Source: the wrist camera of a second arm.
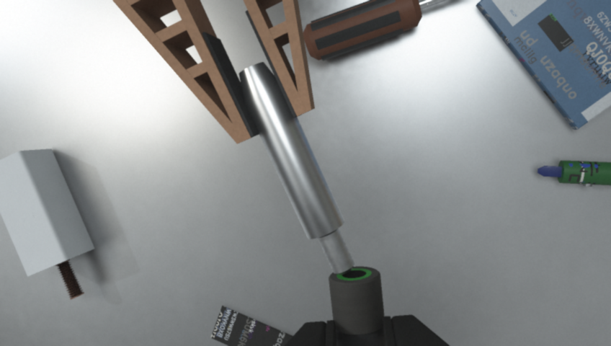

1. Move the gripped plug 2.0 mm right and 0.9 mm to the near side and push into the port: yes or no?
No. Tilt the gripped plug's tail end 18 deg right, pivoting on its tip. Then make that move, and guide it straight in.

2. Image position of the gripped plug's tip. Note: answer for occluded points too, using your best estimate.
(345, 270)

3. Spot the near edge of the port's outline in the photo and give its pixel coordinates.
(354, 278)

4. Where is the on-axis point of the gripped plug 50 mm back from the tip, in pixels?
(254, 75)

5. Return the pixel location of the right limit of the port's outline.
(366, 273)

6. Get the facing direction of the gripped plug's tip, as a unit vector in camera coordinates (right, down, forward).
[0.42, 0.90, 0.11]

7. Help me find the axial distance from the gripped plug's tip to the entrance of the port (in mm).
0.8 mm

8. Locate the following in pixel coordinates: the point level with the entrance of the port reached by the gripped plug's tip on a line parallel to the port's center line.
(345, 273)

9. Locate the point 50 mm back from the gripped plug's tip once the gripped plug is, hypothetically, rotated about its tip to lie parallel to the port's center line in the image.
(322, 56)
